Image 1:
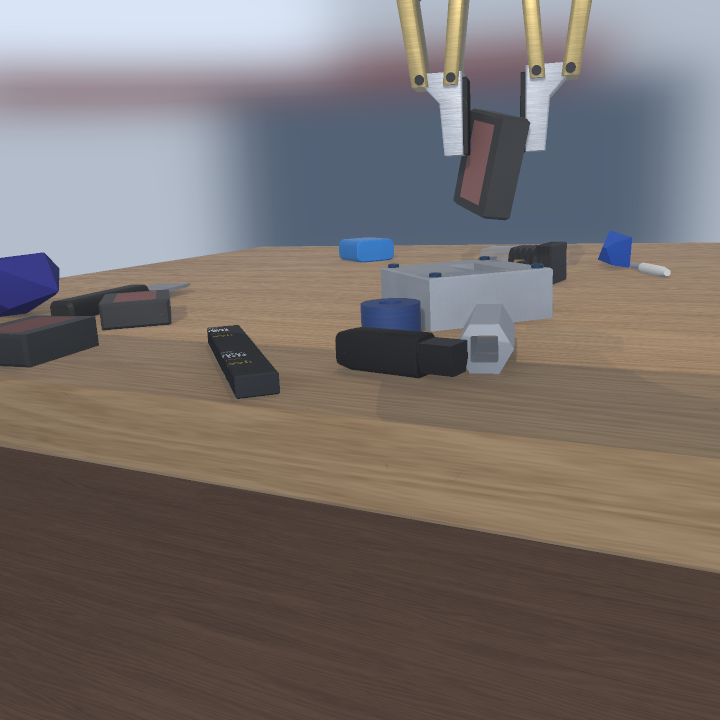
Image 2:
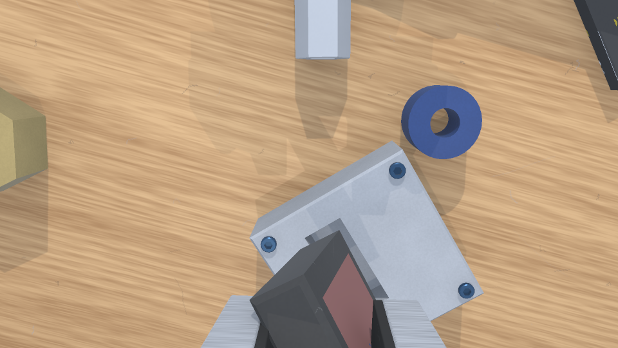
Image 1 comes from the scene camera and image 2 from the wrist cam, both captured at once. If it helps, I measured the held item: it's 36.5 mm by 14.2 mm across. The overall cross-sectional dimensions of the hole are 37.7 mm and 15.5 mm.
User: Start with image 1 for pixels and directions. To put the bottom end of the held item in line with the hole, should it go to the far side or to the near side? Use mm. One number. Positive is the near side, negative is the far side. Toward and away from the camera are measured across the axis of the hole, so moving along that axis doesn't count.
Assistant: -5.4

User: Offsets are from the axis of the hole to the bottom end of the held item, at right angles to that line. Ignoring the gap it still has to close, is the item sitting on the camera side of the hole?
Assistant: Yes

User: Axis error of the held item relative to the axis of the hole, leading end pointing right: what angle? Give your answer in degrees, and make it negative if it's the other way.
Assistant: -12

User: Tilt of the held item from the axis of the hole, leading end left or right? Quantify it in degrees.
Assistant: Left, 12°

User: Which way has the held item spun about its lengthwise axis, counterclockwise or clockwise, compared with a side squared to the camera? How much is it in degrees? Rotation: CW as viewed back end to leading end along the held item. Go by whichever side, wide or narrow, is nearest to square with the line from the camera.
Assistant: Counterclockwise, 27°

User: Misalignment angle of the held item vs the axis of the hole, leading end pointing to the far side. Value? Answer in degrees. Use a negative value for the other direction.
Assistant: 7

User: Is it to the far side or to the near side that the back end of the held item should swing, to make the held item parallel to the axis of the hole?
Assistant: Far side

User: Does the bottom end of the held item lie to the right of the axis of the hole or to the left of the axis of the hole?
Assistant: Right

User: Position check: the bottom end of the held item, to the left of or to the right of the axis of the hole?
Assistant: Right

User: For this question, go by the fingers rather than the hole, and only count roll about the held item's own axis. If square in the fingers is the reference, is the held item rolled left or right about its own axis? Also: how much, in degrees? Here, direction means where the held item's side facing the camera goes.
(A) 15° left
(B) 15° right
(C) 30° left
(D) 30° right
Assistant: D
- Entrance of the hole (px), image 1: (477, 267)
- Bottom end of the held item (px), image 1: (479, 211)
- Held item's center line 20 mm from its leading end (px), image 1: (487, 171)
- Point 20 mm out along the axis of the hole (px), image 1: (477, 227)
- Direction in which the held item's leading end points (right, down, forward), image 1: [-0.14, 0.92, 0.37]
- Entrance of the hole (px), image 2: (347, 268)
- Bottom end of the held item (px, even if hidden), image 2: (347, 289)
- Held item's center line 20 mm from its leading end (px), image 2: (336, 314)
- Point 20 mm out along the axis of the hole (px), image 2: (350, 292)
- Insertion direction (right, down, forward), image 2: [0.01, -0.20, 0.98]
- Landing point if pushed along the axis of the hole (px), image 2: (343, 255)
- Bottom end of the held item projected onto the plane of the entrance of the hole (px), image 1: (480, 268)

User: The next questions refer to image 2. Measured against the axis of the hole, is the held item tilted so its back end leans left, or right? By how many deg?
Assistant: Left, 11°
